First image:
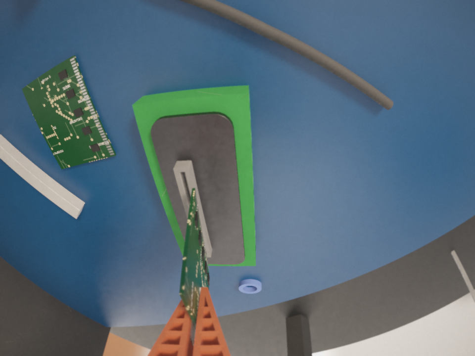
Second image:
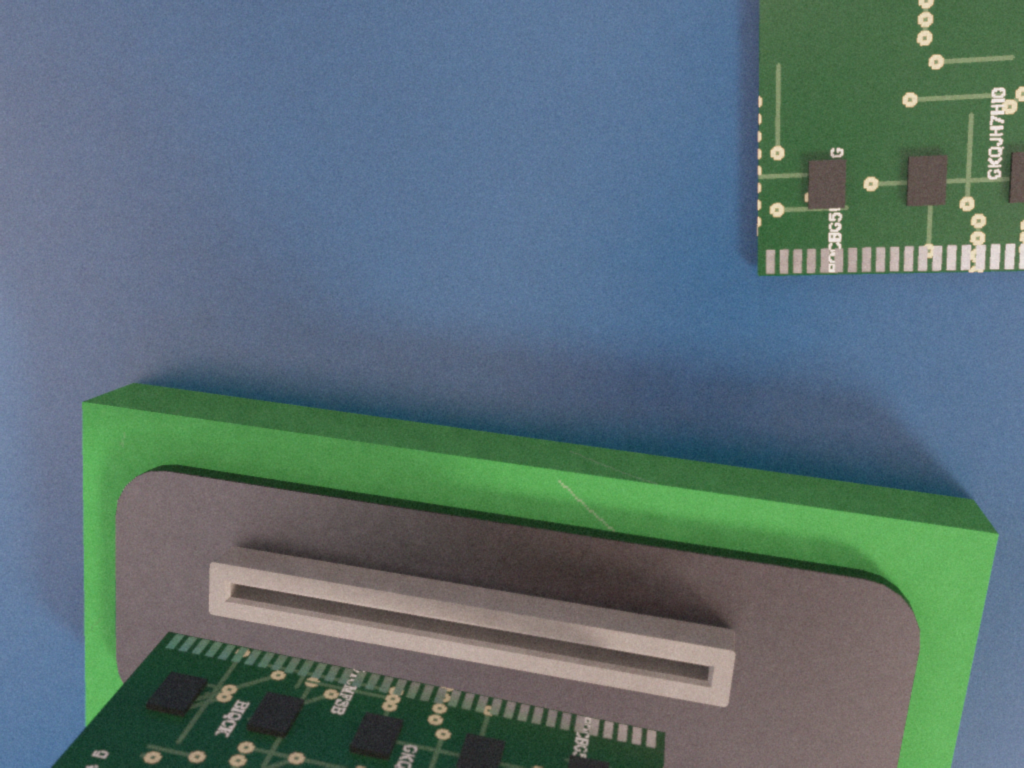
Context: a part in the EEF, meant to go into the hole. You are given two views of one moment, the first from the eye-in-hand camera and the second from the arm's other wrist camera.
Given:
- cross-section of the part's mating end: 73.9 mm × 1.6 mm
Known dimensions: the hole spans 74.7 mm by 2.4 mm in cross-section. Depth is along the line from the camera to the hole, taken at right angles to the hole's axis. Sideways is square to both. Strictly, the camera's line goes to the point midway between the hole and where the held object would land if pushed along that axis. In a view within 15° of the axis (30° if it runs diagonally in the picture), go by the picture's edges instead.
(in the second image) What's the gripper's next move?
Swing the part's back end 5° left and 5° closer to the camera, pivoting on its leading end. Twist it 3° counterclockwise, as seen from its back end. Shift the part 2.2 mm right and 6.5 mm closer to the camera. Then slide it straight in.
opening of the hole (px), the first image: (194,220)
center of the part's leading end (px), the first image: (201,235)
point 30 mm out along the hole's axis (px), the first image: (185,259)
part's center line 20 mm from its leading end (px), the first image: (200,261)
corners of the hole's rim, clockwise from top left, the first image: (180,174), (184,174), (206,254), (202,254)
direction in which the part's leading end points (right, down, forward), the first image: [-0.07, -0.56, 0.83]
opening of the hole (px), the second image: (458,631)
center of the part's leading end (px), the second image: (409,684)
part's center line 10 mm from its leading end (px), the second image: (390,728)
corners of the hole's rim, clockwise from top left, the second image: (233,585), (703,667), (701,682), (233,599)
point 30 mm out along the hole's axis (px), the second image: (397,738)
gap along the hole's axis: 8.5 mm
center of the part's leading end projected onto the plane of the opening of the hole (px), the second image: (426,656)
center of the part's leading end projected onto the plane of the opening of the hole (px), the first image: (203,225)

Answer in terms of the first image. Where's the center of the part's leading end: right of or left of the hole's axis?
right

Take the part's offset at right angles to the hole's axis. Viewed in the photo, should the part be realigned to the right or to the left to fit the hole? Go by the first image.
Left
